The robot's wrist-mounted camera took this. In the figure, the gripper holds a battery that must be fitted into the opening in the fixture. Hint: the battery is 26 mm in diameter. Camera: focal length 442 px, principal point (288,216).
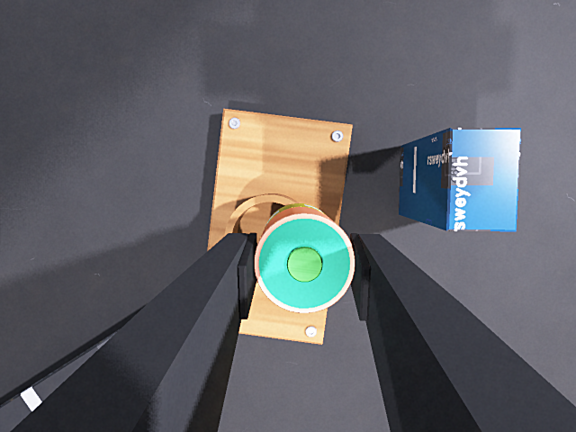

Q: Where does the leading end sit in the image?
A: (298,238)
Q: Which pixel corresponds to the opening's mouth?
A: (269,240)
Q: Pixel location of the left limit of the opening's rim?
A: (231,239)
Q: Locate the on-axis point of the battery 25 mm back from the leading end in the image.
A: (301,248)
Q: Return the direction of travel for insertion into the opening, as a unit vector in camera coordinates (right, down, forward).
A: [0.03, -0.08, 1.00]
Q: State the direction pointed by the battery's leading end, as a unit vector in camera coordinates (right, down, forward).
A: [-0.01, -0.08, 1.00]
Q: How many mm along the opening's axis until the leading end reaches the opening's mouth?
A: Unclear from nearly end-on: roughly 0 to 8 mm. A side view would settle it.
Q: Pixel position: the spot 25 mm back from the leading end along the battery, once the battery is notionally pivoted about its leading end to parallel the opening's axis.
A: (298,248)
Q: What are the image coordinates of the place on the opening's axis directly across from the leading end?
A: (269,240)
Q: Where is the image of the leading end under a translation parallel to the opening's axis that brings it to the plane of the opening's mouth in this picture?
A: (298,238)
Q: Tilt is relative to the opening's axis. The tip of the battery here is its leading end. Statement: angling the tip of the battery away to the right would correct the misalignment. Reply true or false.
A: true
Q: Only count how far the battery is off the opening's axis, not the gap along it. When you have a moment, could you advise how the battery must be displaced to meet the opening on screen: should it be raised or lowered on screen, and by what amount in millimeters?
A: Lowered, 0.7 mm
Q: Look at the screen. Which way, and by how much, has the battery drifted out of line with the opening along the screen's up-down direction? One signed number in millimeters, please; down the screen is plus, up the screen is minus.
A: -0.7 mm
